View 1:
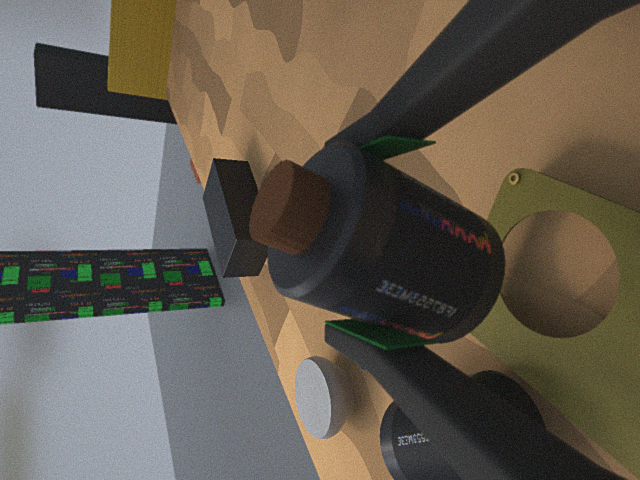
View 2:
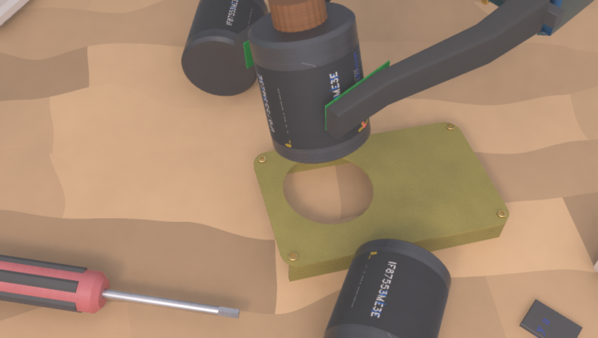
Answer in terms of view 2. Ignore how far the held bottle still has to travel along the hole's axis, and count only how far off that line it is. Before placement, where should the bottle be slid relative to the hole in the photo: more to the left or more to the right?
It should be slid more to the right.
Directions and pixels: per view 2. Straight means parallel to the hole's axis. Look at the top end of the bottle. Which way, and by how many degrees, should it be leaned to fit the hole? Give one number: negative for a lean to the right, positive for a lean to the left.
-14.3°
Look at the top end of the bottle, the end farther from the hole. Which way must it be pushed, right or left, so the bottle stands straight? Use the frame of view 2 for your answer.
Right
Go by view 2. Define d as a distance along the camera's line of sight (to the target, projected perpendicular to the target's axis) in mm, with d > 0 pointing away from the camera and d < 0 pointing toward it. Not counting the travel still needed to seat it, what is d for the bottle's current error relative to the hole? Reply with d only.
-7.0
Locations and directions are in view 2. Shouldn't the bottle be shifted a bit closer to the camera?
No
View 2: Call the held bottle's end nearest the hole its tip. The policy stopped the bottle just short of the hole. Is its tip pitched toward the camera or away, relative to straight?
Its tip is pitched toward the camera.
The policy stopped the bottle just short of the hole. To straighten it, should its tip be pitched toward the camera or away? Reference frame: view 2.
Its tip should be pitched away from the camera.
